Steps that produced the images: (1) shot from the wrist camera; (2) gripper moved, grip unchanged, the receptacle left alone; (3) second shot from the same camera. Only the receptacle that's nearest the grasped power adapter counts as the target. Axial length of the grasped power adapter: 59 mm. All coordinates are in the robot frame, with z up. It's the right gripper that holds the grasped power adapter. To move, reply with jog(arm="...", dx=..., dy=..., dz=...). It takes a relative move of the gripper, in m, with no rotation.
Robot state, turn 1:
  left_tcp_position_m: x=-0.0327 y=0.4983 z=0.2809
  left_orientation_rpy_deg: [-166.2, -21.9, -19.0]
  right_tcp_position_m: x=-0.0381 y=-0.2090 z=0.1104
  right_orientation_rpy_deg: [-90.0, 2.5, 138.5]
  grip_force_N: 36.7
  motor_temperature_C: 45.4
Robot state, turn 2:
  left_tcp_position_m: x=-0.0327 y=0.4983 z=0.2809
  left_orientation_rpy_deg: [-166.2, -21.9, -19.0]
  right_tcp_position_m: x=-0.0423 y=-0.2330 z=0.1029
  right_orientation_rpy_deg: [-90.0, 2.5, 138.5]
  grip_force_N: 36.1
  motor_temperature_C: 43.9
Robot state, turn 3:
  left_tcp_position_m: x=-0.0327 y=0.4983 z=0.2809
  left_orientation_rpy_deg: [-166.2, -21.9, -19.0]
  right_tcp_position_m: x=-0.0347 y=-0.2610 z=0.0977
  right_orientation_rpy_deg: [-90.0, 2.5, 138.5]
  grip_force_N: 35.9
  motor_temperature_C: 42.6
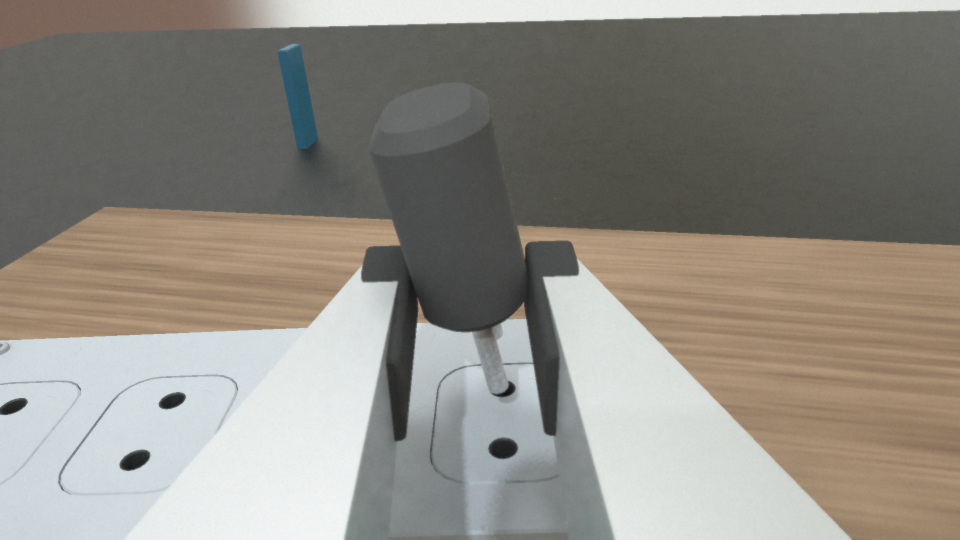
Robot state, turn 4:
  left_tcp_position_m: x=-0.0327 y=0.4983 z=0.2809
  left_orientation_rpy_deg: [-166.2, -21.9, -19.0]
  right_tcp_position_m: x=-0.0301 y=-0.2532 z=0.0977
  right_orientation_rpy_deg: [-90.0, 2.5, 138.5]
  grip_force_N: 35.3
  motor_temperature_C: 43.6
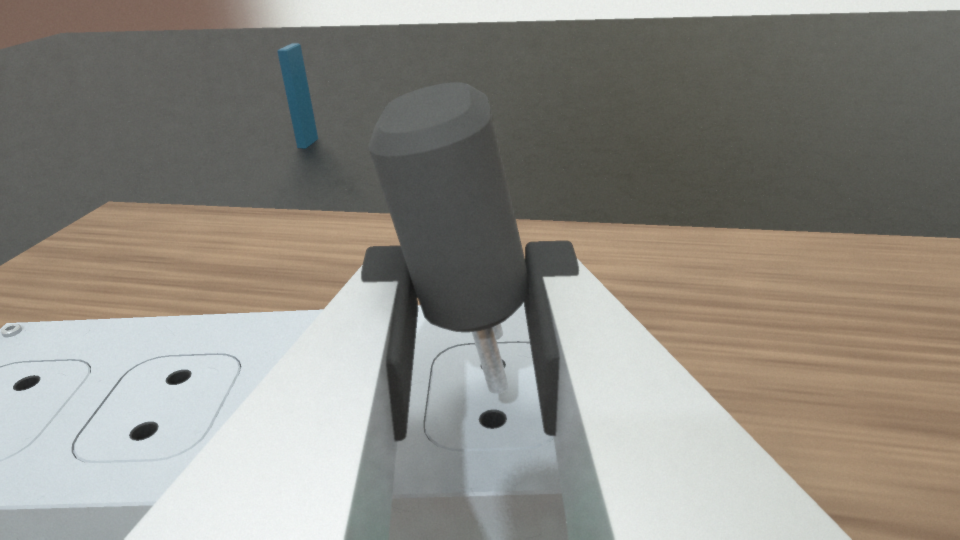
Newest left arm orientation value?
[-166.2, -21.9, -19.0]
